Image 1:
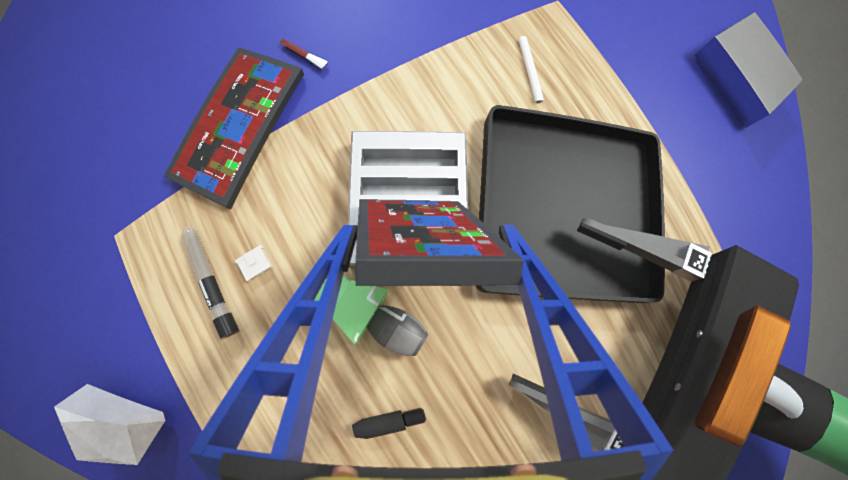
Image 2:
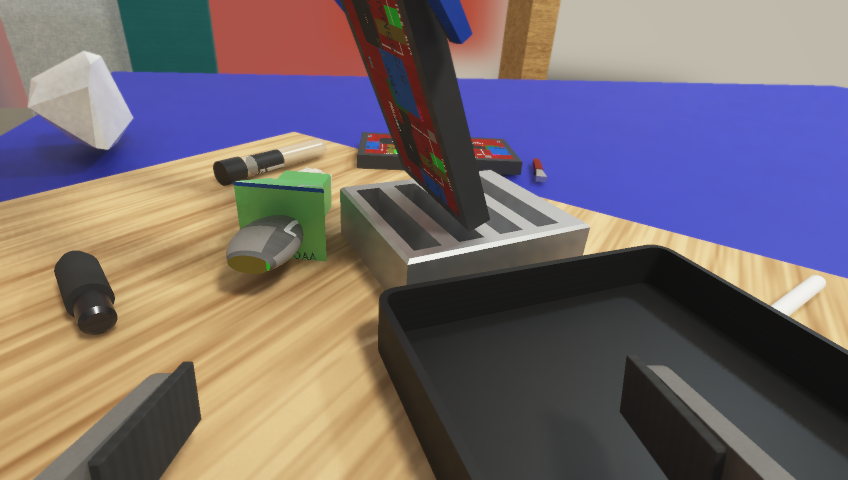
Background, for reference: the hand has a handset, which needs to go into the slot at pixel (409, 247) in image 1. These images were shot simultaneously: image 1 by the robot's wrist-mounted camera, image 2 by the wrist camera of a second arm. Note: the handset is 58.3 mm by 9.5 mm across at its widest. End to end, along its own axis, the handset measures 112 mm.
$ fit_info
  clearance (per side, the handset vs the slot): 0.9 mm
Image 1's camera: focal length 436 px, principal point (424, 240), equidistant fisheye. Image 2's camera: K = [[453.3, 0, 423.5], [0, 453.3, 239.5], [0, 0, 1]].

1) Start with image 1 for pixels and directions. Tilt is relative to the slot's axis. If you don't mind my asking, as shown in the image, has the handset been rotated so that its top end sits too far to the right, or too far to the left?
Its top end sits 5° too far to the right.
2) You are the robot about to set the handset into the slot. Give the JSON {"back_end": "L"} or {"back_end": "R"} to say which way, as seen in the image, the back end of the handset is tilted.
{"back_end": "R"}
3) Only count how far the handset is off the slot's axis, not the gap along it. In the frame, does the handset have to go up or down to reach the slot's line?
It has to go down in the frame.
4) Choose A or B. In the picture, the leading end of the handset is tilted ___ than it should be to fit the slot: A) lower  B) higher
B
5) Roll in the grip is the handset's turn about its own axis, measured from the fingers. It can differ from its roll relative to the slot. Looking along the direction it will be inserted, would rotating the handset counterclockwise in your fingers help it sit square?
Yes
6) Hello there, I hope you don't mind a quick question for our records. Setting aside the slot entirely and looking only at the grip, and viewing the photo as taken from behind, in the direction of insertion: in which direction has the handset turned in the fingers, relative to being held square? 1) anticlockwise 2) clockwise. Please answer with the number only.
2
